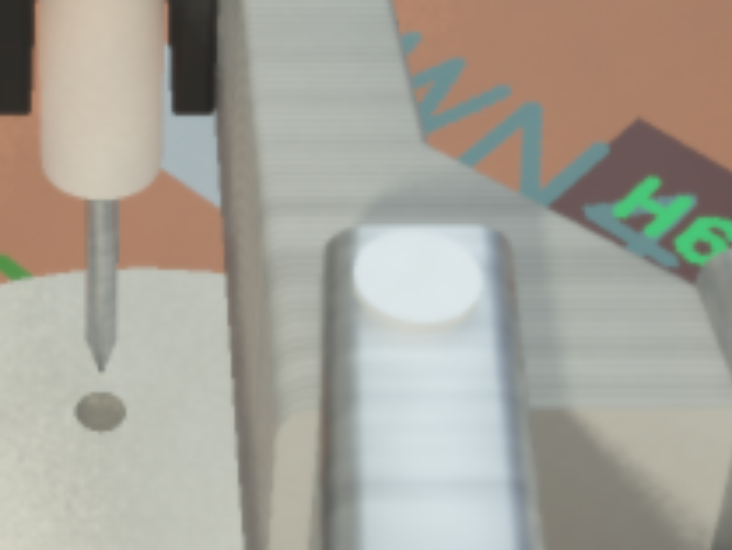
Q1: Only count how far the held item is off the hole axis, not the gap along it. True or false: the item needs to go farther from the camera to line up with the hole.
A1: False

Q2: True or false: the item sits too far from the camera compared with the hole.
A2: True

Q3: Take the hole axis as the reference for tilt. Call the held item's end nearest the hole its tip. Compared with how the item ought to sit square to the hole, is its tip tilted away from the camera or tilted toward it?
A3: Toward it
